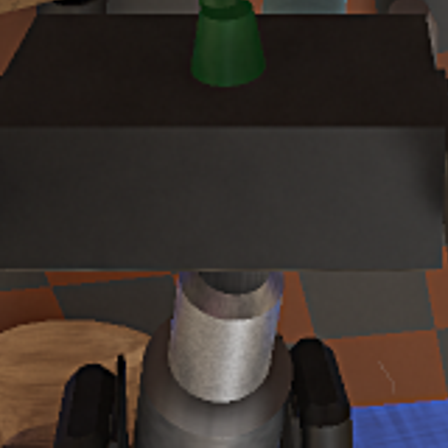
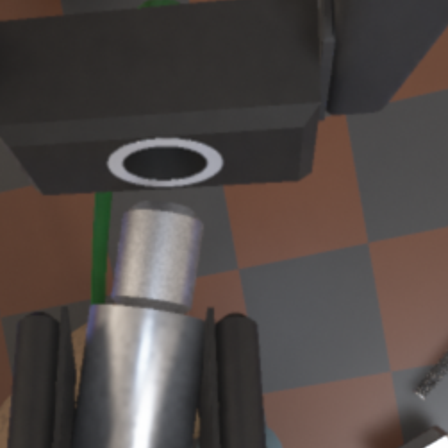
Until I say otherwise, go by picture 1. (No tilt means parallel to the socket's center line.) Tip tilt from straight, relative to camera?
8° toward the camera.

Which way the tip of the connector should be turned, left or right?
It should be turned to the left.

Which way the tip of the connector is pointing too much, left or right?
It points too much to the right.

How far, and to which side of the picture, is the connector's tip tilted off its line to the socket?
8° to the right
